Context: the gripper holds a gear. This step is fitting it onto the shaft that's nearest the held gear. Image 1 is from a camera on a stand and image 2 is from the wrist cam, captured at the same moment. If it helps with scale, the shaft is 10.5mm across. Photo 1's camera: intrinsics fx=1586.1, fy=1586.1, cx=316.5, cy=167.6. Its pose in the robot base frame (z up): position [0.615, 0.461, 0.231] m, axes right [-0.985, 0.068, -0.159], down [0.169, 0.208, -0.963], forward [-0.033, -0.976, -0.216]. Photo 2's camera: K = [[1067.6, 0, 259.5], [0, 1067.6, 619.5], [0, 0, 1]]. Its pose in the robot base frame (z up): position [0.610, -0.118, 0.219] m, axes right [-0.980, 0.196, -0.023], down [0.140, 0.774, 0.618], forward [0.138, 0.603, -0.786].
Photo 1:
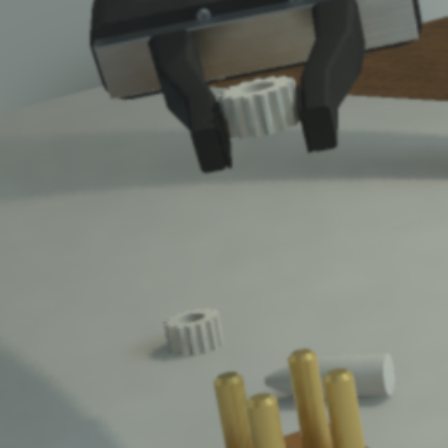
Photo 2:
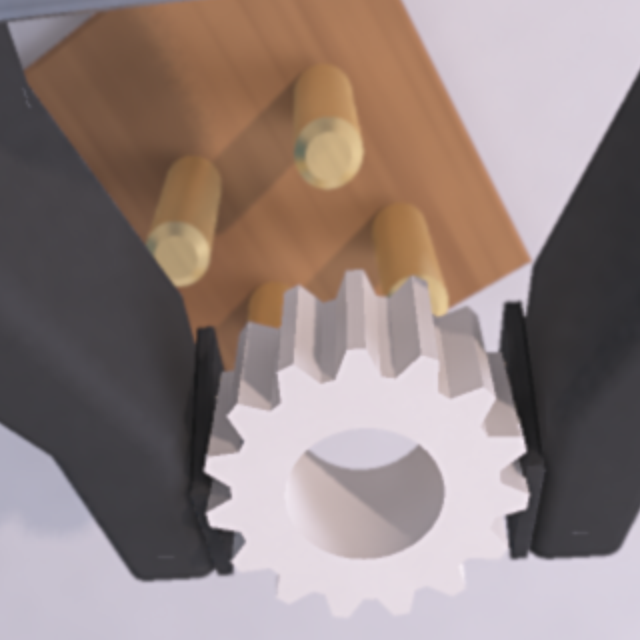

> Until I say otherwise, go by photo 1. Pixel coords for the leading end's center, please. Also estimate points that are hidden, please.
(264, 126)
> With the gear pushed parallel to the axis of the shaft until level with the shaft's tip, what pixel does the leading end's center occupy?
(303, 352)
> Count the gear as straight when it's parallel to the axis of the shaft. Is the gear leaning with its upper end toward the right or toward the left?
Its upper end is leaning toward the left.
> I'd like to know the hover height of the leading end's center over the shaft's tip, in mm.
82 mm
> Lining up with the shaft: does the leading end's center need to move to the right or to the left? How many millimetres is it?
left, 1 mm
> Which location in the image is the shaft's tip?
(301, 352)
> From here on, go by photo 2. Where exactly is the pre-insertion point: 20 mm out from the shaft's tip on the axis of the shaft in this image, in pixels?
(332, 196)
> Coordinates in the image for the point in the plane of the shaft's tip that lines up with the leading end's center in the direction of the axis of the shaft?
(333, 159)
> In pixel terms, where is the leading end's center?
(361, 409)
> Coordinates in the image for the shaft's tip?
(328, 156)
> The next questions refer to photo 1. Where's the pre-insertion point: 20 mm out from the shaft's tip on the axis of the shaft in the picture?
(292, 298)
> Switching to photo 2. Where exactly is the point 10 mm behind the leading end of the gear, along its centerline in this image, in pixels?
(363, 469)
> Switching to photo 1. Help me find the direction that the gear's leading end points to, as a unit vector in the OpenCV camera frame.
[0.20, 0.94, 0.26]
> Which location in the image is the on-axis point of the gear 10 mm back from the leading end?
(258, 98)
